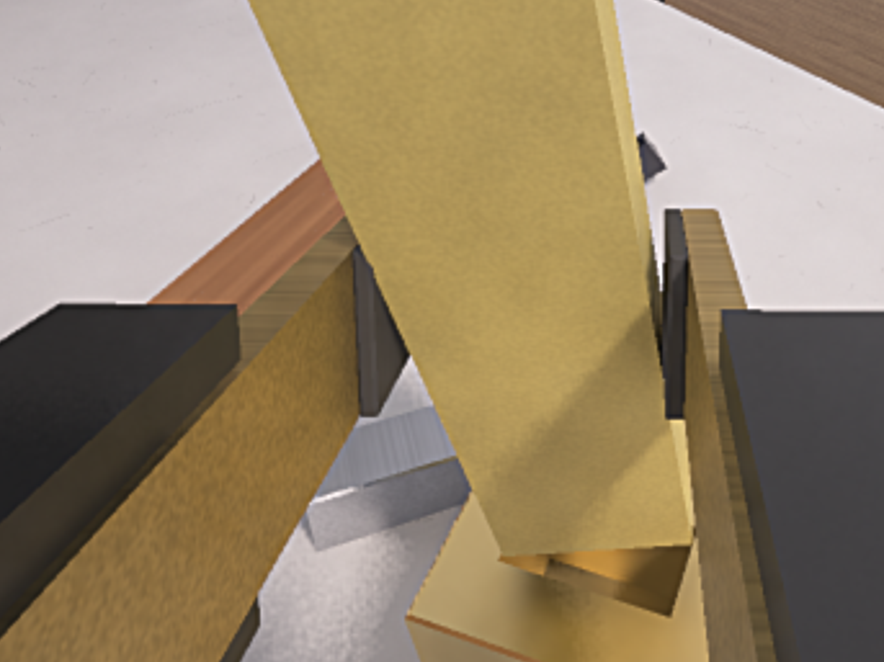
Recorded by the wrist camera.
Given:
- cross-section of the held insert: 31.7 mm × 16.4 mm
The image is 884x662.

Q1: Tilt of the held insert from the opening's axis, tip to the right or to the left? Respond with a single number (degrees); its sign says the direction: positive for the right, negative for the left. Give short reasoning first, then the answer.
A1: Tip at (598, 502)
50 mm back along its center line: (544, 320)
If it were straight, that would be at (579, 305)
The difference has a component of 35.4 px to the left
At about 7.22 px/mm, that's 35.4 / 7.22 = 4.9 mm
Its tail end leans asin(4.9 / 50) = 6° that way, so its tip points to the right
=> +6
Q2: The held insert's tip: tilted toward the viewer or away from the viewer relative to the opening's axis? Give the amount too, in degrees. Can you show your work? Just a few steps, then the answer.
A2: If it were straight, the held insert would be seen about 31° from end-on
It's seen about 29° from end-on
Its tail end leans 31 - 29 = 2° toward the viewer, so its tip points away from the viewer
=> Away, 2 deg
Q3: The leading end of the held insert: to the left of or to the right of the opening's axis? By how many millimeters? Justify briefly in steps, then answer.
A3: Tip at (598, 502), opening at (599, 543)
Gap along the axis ≈ 10.9 mm
Pushed straight in, it lands at (602, 536)
Its miss has a component of 3.7 px to the right
Scale that way ≈ 5.61 px/mm
Offset = 3.7 / 5.61 = 0.7 mm
=> Right, 0.7 mm
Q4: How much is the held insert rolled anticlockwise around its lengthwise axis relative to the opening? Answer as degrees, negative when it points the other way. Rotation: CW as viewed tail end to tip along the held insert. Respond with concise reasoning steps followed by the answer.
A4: Across its tip, its midline runs from (508, 509) to (690, 496)
Matched to the opening, that would run from (516, 481) to (686, 525)
So it's rolled about 19° anticlockwise
=> +19
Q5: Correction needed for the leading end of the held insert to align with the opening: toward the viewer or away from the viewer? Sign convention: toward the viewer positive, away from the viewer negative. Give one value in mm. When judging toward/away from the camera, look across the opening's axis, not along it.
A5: +1.3
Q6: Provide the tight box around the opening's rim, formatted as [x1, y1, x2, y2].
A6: [498, 478, 698, 618]
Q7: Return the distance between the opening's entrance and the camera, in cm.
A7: 18.1 cm
